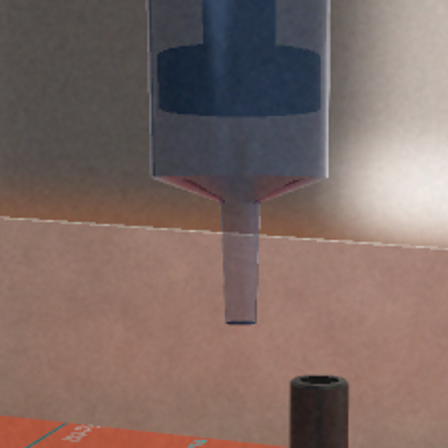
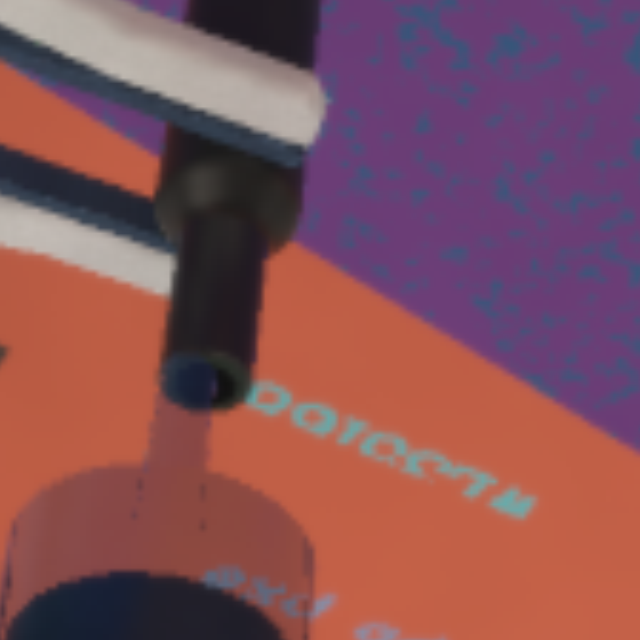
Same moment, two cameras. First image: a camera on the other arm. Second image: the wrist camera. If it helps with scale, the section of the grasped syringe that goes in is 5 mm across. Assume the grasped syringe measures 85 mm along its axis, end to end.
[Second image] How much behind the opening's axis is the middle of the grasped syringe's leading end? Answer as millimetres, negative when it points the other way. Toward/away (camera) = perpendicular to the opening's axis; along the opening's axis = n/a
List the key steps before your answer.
The second image: tip at (188, 370), opening at (204, 385)
The first image: tip at (241, 323), opening at (319, 379)
Let g be the gap along the axis, d the offset away from the second image's camera, and s the offset to the right in the second image
s ≈ -1.4 mm
In the second image it looks -1.0 mm out along the axis: 0.75 g + 0.66 d = -1.0
In the first image it looks -10.0 mm across the axis (right is positive): 0.96 d - 0.27 s = -10.0
Solving: g = 8.2 mm, d = -10.8 mm
Answer: -10.8
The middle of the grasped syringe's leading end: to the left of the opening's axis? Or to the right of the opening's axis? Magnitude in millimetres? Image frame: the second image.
Left, 1.4 mm
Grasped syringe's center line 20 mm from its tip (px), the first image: (239, 161)
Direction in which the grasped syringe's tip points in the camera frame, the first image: [0.00, 0.99, 0.17]
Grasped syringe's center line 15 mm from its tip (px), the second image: (167, 526)
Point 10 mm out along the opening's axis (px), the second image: (192, 479)
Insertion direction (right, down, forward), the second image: [0.00, -0.70, 0.71]
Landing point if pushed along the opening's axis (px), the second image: (199, 293)
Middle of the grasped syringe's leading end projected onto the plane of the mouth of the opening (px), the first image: (241, 385)
